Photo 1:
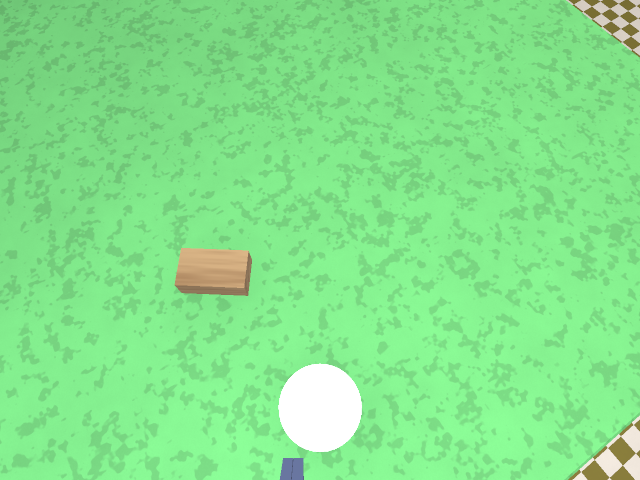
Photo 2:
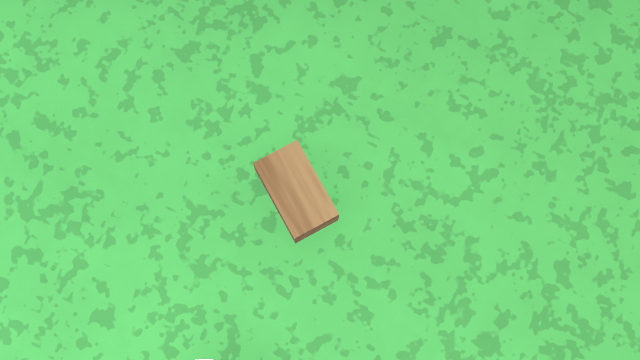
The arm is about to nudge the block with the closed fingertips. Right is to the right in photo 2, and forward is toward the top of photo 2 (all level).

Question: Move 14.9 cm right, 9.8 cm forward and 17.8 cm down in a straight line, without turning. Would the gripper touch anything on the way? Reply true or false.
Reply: true
